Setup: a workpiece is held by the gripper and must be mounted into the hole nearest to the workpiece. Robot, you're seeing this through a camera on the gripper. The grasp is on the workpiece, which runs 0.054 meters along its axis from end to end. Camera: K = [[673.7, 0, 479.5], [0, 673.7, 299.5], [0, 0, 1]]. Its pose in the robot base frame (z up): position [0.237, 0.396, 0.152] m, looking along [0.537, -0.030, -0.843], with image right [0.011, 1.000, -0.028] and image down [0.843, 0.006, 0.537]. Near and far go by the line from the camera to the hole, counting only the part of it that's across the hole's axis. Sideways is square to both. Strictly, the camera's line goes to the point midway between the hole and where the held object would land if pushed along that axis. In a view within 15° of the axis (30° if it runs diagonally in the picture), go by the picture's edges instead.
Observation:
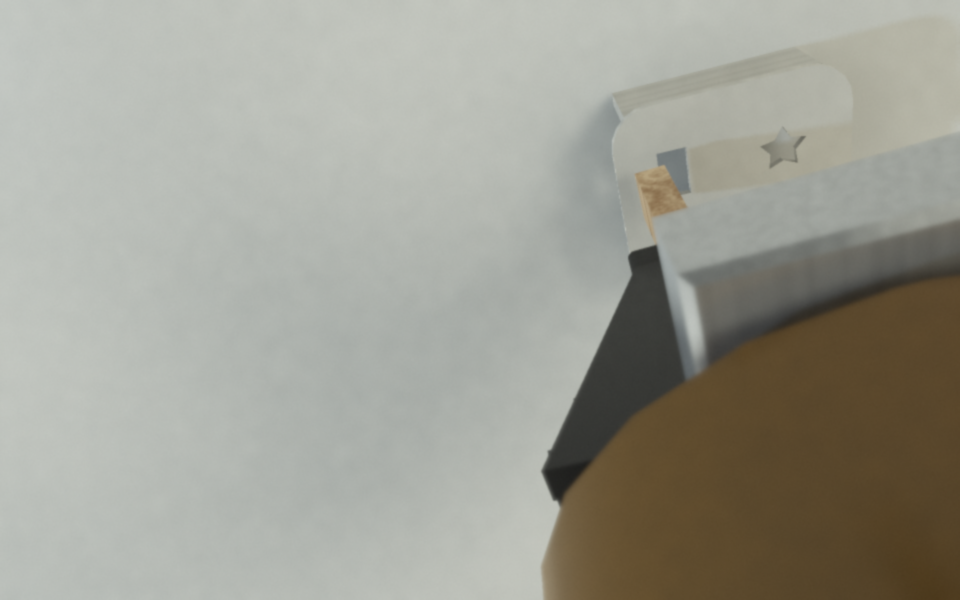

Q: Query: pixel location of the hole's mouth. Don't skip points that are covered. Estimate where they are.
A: (674, 173)
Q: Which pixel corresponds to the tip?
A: (653, 191)
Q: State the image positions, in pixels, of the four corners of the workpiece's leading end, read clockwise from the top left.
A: (636, 174), (661, 166), (669, 207), (645, 214)
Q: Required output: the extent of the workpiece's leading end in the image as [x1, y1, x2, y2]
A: [636, 166, 669, 214]
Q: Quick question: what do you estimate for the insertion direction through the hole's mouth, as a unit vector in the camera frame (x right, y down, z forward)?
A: [0.03, -0.54, 0.84]
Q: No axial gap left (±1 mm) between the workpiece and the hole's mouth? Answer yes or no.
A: No
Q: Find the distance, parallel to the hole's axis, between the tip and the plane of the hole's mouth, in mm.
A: 7.6 mm
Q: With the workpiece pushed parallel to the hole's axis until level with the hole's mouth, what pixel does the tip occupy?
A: (646, 176)
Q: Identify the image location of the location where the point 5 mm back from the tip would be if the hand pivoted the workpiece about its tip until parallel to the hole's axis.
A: (658, 201)
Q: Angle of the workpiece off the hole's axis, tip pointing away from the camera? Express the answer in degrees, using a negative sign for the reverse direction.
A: -2
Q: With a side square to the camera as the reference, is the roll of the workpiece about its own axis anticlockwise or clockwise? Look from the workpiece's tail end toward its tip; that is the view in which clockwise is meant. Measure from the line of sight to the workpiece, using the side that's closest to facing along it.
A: Clockwise
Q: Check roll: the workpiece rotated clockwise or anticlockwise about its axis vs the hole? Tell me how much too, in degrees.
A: 3 deg anticlockwise
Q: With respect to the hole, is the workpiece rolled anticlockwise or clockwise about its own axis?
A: Anticlockwise
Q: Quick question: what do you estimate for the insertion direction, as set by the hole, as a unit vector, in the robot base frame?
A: [0.00, 0.00, -1.00]
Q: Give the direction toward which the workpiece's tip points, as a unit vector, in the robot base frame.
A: [-0.03, -0.02, -1.00]
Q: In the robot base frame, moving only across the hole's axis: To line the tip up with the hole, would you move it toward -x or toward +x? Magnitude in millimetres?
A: 0.6 mm -x
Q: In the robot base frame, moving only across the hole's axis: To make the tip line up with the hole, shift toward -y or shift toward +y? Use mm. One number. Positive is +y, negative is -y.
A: 5.5
